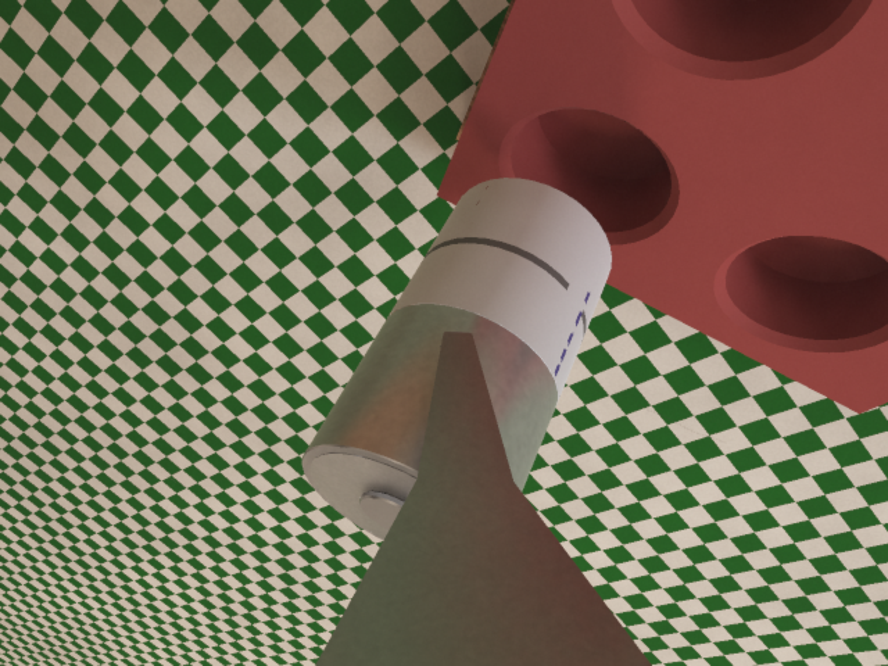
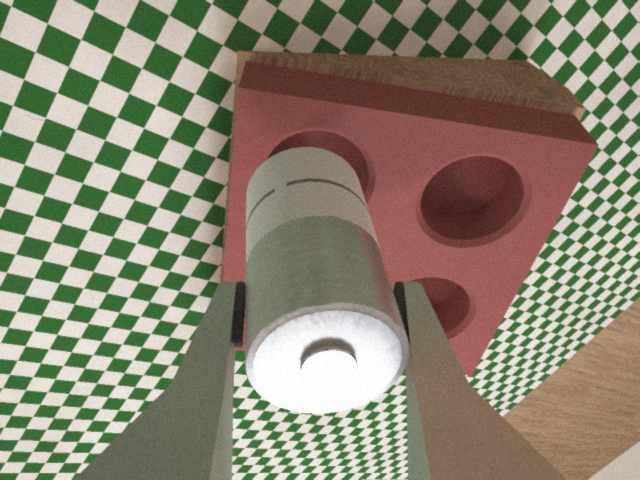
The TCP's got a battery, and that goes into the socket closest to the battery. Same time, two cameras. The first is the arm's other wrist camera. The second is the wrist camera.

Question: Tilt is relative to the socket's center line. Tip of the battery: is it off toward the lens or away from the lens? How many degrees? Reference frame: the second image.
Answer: Away from the lens, 2°

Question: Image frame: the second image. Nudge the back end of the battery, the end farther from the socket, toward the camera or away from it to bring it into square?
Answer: Away from it

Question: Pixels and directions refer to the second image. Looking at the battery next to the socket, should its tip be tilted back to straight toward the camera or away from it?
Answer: Its tip should be tilted back toward the camera.

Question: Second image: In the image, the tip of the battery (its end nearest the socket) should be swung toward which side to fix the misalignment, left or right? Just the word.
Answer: right

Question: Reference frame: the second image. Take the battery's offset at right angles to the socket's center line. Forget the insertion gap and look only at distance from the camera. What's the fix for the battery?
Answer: Move it away from the camera.

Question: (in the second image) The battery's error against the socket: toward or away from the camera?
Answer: Toward

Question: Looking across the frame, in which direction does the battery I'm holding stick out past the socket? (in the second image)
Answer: To the left.

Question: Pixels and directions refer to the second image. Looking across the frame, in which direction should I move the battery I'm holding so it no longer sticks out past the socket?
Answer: To the right.
